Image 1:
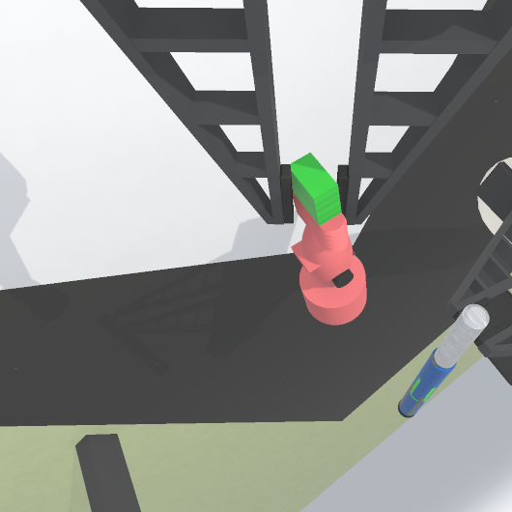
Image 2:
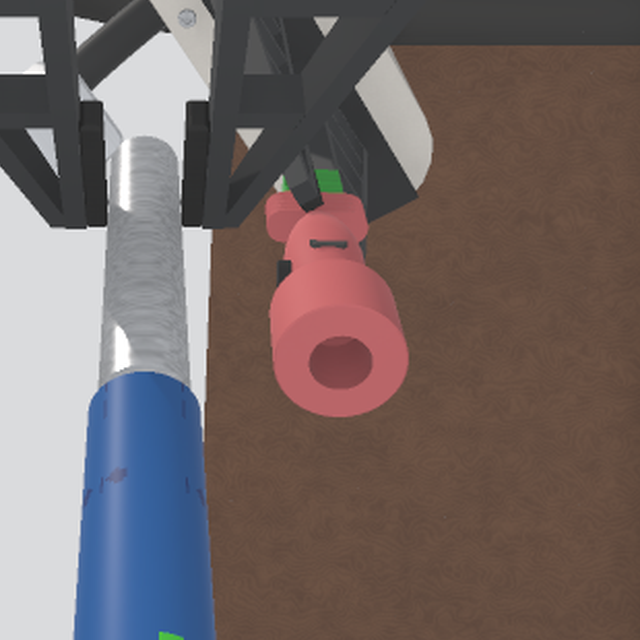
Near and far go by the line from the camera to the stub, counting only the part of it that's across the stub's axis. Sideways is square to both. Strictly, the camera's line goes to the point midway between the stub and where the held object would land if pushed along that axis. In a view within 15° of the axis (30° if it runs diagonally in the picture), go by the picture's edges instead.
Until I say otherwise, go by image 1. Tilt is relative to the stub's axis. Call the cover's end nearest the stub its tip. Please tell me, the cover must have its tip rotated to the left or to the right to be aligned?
To the left.

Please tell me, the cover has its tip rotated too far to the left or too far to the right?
Too far to the right.

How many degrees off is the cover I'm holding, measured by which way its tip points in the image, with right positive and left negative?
6°

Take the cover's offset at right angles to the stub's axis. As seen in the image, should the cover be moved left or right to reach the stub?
Right

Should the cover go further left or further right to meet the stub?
right
